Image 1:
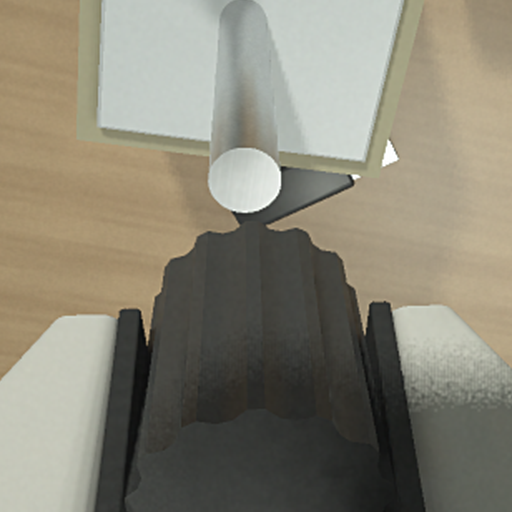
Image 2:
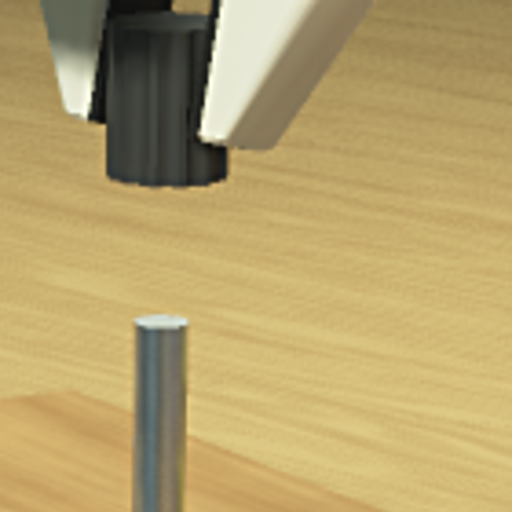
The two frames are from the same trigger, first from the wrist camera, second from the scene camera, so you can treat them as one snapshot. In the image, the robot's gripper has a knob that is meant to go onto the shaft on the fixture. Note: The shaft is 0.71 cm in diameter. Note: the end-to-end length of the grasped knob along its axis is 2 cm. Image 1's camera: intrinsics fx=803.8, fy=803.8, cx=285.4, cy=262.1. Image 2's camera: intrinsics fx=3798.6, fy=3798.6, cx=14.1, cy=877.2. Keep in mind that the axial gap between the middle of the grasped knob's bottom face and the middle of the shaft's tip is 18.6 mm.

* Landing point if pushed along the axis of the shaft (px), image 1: (253, 193)
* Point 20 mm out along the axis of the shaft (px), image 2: (163, 167)
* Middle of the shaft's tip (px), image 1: (244, 180)
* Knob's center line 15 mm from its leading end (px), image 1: (259, 448)

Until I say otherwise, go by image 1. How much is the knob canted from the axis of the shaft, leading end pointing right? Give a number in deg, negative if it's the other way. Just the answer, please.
0
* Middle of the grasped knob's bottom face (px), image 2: (166, 176)
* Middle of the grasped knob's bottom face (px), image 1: (256, 307)
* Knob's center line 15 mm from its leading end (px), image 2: (168, 58)

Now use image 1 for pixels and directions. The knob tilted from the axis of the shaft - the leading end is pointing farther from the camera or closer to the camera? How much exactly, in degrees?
0 degrees
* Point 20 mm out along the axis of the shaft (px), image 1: (245, 303)

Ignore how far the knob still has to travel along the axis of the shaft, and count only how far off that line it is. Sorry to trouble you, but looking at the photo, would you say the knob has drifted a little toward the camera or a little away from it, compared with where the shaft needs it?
away

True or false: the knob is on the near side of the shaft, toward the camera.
False
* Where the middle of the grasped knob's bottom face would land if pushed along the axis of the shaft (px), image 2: (164, 318)
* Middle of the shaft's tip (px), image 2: (161, 321)

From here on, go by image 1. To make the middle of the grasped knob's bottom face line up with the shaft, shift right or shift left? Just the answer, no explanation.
Left

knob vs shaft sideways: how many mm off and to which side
0.8 mm, right
